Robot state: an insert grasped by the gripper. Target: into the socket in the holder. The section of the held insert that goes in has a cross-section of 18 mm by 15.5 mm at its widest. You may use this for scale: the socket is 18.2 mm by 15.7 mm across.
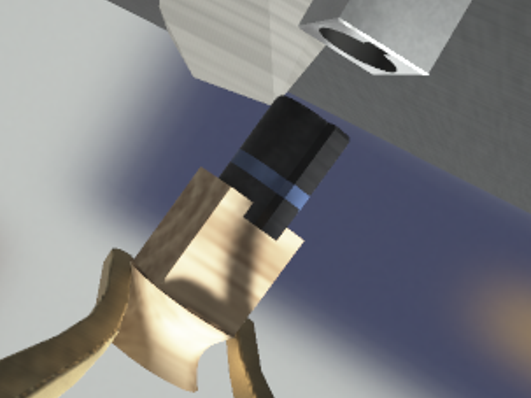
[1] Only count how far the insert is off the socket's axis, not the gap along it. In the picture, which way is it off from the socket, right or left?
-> left

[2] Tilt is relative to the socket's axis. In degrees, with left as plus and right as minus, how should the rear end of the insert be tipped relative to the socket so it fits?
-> -6°

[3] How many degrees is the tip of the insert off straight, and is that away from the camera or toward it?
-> 2°, away from the camera

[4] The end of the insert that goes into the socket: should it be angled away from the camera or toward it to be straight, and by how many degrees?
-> Toward the camera, 2°
